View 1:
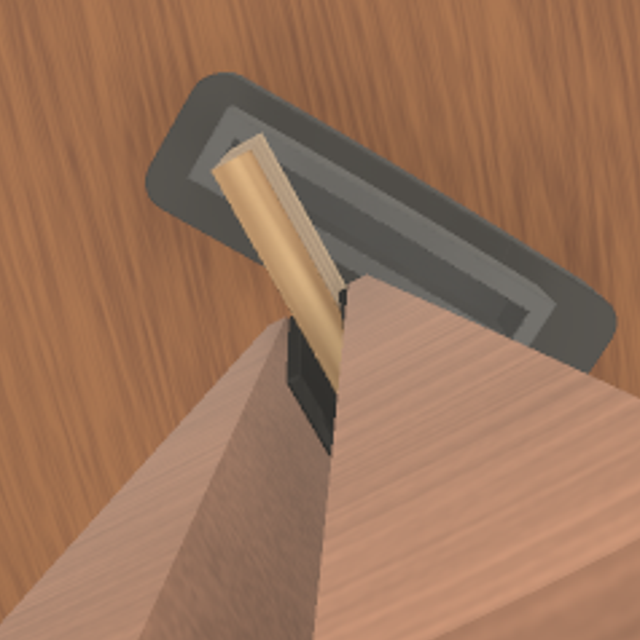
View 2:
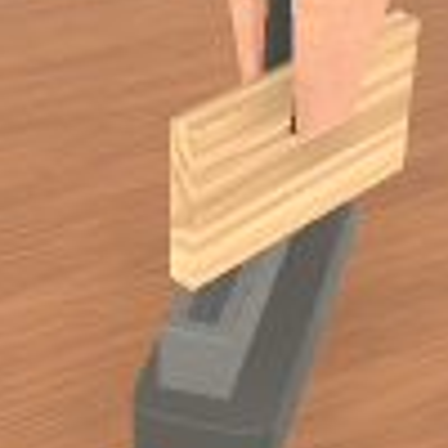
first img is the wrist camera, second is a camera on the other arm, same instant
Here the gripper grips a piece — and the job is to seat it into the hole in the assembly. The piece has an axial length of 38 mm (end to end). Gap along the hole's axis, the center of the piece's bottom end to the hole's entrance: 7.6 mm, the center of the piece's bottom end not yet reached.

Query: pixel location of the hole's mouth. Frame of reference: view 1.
[377, 241]
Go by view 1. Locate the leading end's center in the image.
[332, 297]
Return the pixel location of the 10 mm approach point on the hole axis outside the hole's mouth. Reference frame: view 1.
[381, 252]
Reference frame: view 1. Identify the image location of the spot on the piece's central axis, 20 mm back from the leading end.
[336, 325]
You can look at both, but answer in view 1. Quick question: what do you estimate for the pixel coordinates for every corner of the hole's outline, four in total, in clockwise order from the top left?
[234, 138], [529, 312], [510, 340], [216, 169]
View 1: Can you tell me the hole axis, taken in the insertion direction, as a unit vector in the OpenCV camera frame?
[0.00, -0.29, 0.96]
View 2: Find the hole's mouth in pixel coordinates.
[240, 230]
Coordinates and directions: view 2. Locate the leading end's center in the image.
[293, 219]
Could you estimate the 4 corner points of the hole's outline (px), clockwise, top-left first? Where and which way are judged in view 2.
[261, 150], [288, 154], [216, 324], [184, 318]
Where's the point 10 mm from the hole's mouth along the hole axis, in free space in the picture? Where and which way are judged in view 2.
[242, 193]
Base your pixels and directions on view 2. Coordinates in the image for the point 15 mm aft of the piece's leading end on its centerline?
[296, 161]
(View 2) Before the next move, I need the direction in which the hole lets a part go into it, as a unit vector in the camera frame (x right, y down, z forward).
[-0.06, 0.79, 0.61]
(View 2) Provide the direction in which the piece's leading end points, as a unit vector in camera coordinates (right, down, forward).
[-0.05, 0.79, 0.61]
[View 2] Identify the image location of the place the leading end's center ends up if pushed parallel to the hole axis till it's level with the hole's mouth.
[291, 247]
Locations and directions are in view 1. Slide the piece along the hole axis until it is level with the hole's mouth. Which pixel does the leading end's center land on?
[331, 288]
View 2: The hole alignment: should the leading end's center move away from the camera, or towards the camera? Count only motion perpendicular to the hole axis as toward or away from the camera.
away
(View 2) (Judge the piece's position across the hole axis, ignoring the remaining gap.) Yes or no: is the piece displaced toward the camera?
Yes
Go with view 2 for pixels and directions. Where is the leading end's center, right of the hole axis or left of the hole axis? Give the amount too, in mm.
11.3 mm right
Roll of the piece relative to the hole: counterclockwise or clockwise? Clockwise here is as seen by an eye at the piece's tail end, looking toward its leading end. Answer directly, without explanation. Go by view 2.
clockwise
